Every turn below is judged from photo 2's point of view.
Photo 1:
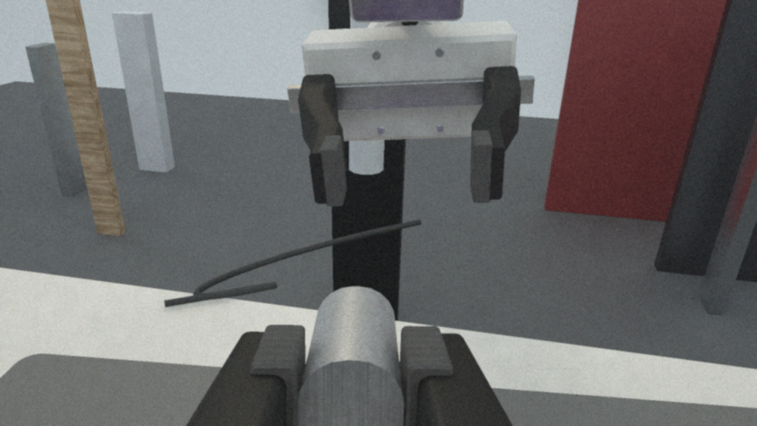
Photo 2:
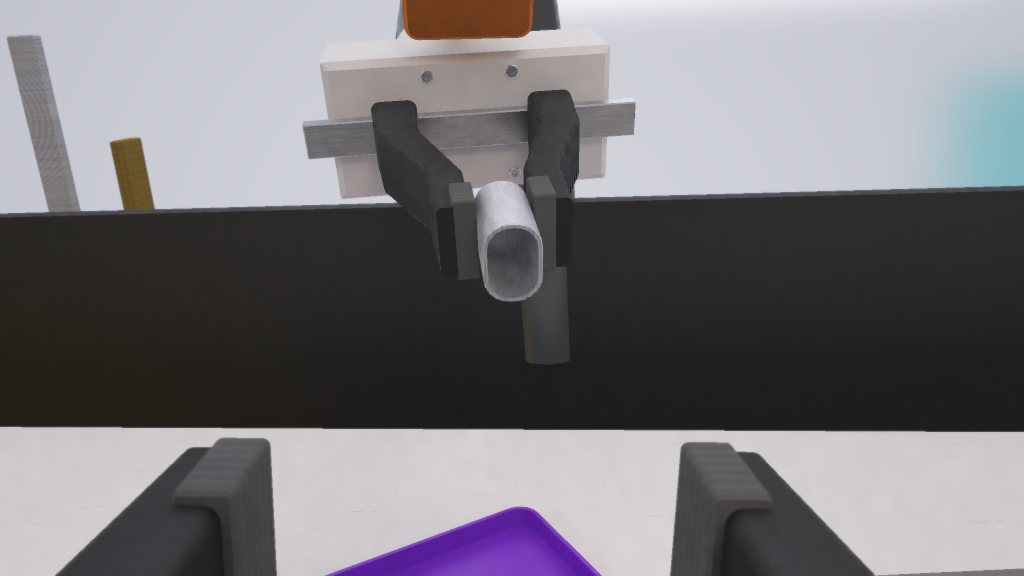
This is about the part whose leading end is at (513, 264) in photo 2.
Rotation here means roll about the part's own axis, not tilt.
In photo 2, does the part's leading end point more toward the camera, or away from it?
Toward

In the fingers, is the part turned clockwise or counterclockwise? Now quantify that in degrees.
Clockwise, 1°

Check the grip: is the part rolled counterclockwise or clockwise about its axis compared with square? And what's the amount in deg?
Clockwise, 1°
